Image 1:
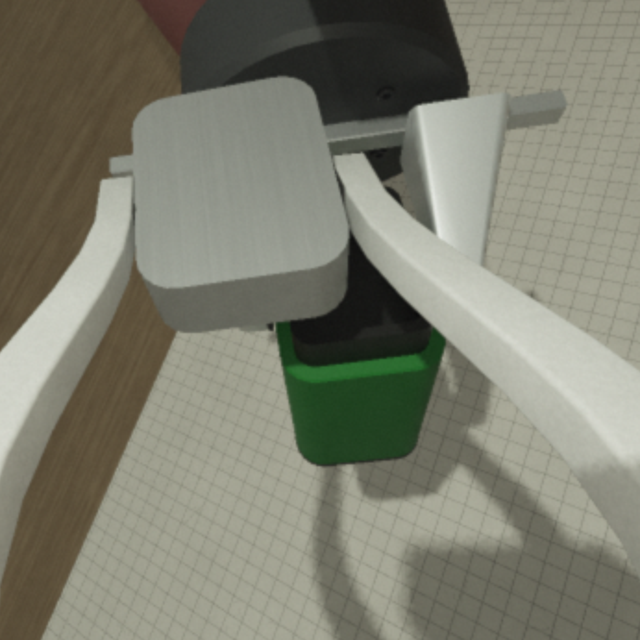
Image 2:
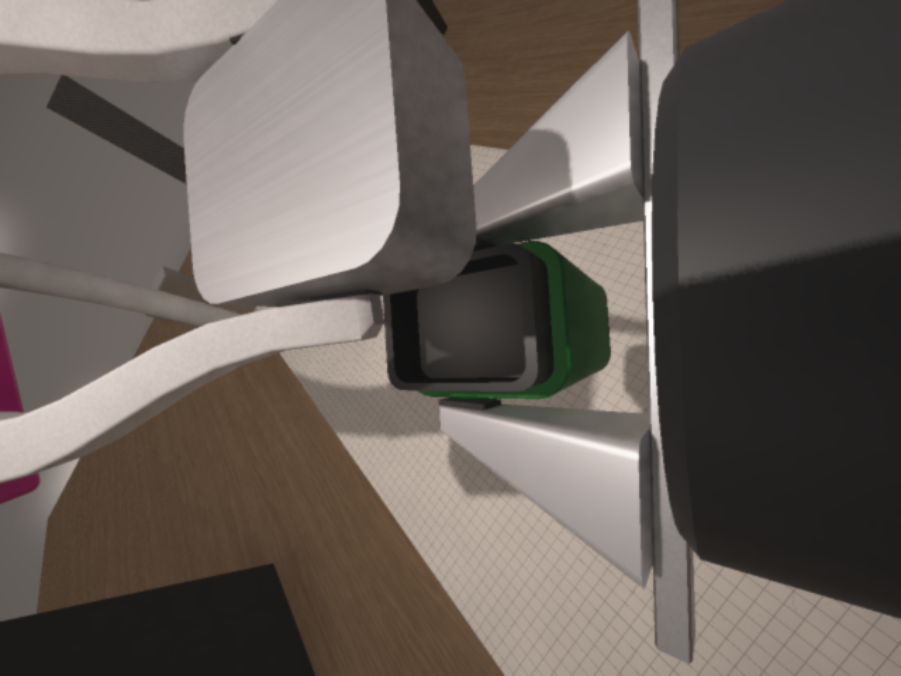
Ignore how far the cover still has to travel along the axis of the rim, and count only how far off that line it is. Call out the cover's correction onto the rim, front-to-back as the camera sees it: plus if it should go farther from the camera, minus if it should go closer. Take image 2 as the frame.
-11.6 mm
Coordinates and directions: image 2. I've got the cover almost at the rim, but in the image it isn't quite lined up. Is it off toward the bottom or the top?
top
